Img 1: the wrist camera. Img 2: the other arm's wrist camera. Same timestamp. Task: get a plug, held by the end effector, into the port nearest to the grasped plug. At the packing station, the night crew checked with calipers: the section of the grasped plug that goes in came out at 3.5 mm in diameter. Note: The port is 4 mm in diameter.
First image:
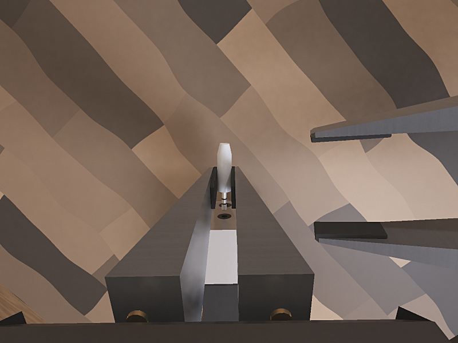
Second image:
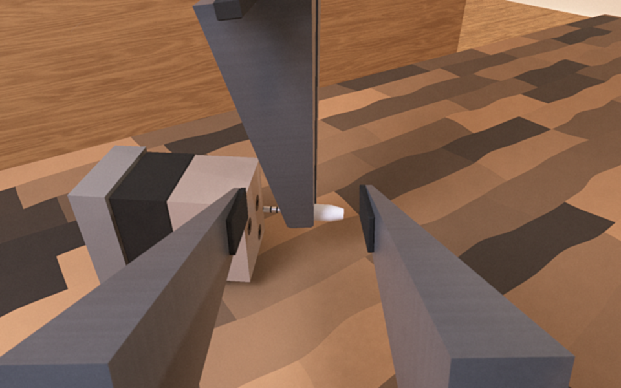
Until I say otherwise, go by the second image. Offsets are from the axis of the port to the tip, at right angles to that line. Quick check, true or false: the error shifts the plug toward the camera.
False
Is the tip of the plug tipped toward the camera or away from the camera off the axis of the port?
away
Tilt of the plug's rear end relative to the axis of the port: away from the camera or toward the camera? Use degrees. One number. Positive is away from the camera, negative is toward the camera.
-2.3
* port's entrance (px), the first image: (224,216)
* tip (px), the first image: (224,209)
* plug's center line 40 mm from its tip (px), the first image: (224,152)
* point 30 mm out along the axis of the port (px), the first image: (223,173)
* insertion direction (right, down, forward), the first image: [0.03, 0.97, 0.24]
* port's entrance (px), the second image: (257,202)
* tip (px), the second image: (263,208)
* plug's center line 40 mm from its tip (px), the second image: (333,213)
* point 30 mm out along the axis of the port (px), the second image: (310,205)
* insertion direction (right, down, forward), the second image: [-1.00, -0.05, 0.08]
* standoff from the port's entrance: 3.1 mm
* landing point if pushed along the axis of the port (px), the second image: (257,208)
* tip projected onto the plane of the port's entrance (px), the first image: (224,213)
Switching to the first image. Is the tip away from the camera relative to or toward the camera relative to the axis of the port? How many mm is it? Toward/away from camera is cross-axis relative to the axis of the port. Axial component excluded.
away, 4.3 mm
